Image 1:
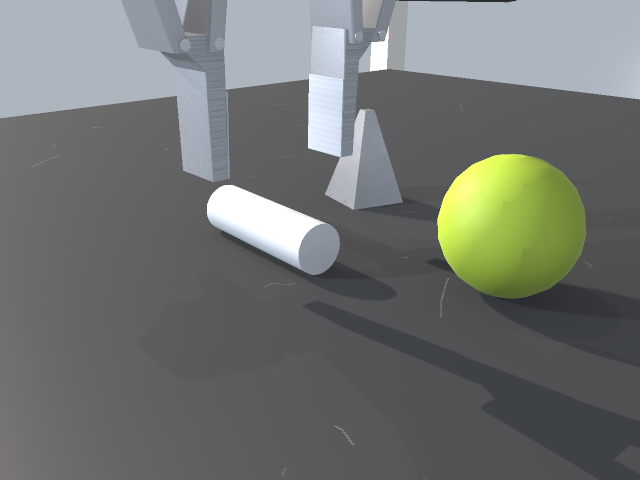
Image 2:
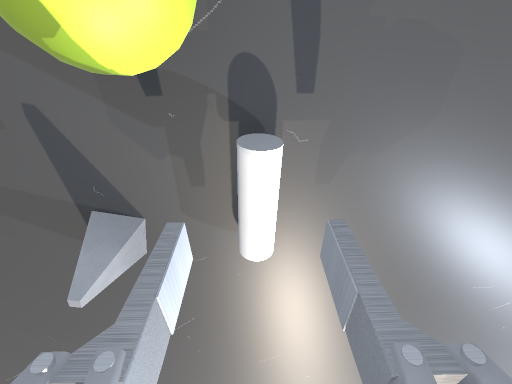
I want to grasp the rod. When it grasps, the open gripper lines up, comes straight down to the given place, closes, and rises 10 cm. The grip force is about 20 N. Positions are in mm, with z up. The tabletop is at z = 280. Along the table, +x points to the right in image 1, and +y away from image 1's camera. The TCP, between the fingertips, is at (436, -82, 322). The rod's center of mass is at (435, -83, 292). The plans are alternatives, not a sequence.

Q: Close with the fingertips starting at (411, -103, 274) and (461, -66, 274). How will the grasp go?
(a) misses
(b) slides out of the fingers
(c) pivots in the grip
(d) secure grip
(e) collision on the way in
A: e

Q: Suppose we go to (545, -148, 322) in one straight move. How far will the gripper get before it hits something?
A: About 64 mm

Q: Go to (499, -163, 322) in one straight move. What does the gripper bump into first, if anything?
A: The ball
